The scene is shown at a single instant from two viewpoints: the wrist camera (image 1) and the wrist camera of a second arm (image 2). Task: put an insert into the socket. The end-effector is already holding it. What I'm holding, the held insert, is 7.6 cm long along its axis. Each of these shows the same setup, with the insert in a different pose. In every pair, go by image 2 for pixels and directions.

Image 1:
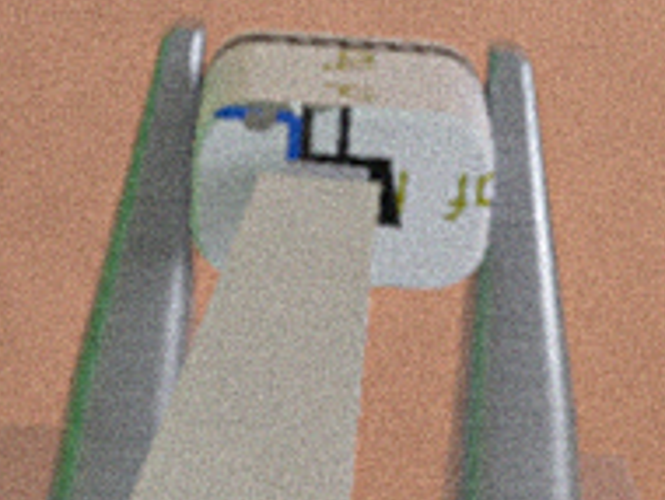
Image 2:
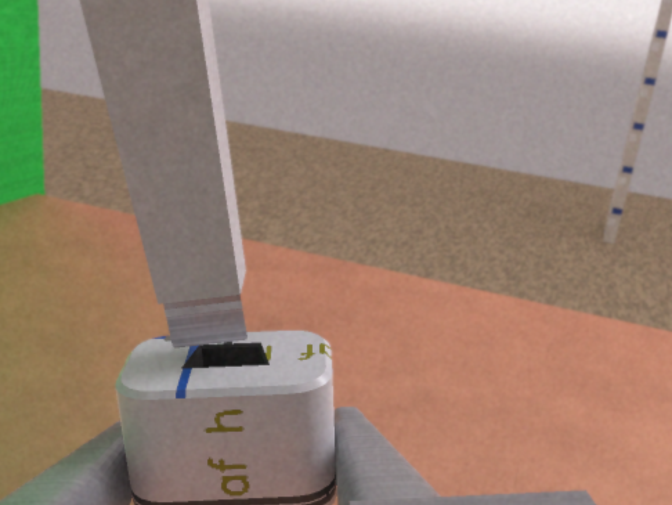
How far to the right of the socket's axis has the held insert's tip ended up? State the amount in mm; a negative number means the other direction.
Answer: -1.4
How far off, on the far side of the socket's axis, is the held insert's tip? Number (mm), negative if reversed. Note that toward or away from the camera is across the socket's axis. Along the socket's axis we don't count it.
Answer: 0.8
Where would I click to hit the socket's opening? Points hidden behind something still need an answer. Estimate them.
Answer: (227, 354)
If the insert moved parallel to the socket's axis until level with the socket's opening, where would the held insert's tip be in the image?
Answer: (214, 352)

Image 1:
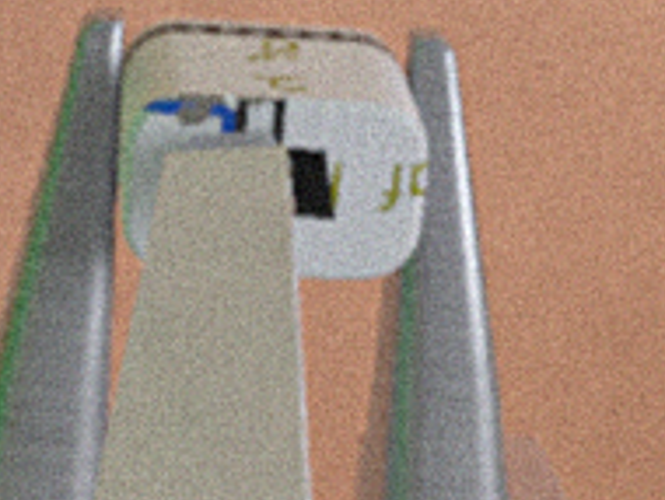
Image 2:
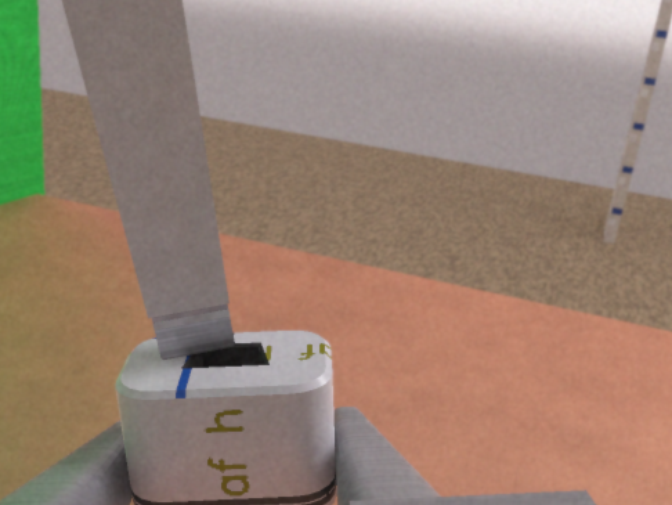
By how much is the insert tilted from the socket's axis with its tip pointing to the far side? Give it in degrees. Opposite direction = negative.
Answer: 1
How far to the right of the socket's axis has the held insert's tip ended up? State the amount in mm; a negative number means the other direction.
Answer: -3.1
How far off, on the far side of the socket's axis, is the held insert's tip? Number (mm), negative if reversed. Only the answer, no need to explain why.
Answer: 2.3
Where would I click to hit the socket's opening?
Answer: (227, 354)
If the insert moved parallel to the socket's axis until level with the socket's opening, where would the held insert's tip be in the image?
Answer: (198, 348)
